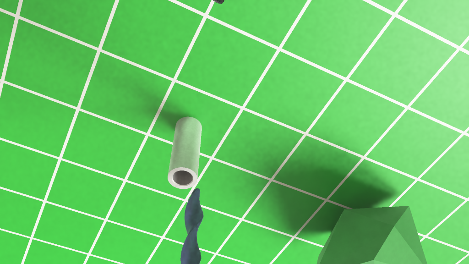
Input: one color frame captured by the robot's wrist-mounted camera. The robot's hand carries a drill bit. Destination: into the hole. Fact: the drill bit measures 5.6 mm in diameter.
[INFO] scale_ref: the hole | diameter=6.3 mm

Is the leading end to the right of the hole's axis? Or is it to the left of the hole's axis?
Right
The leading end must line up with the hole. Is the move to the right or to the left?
Left
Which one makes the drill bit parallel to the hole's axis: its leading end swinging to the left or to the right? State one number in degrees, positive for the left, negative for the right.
-1
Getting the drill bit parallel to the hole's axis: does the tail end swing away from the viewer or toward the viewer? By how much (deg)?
Toward, 4°
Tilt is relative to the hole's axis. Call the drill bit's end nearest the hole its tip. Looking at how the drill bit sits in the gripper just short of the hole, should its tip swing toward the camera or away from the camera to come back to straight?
Its tip should swing 4° away from the camera.
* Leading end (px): (195, 194)
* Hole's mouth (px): (182, 178)
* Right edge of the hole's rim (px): (192, 179)
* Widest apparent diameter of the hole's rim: 20 px
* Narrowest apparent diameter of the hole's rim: 14 px
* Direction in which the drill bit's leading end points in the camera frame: [0.00, -0.67, 0.75]
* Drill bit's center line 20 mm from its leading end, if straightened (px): (191, 247)
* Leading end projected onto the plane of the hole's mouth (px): (196, 178)
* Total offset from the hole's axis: 4.6 mm
